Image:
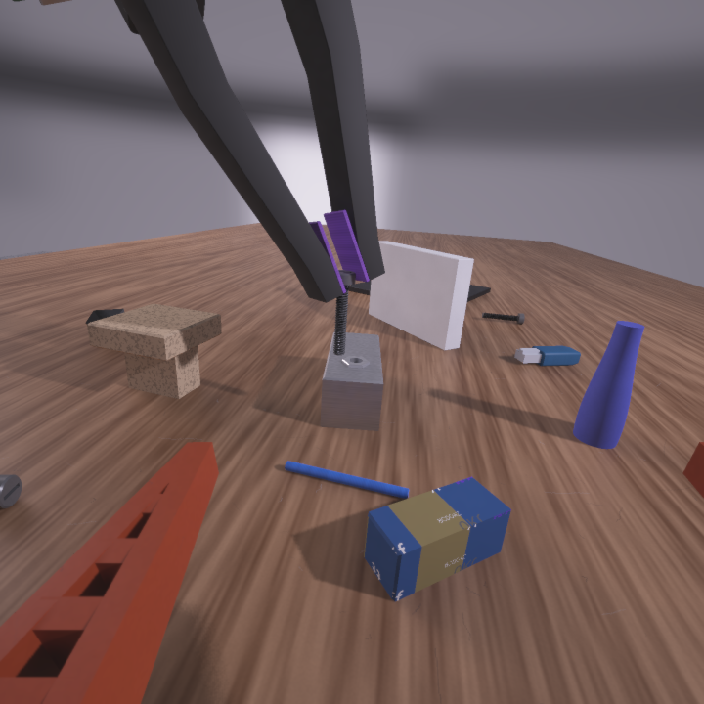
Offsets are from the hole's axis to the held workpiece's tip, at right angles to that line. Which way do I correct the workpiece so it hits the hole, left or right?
right

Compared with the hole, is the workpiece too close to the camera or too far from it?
Too close

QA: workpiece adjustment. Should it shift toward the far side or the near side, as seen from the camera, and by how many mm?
Far side, 14 mm

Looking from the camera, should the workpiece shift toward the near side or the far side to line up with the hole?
Far side
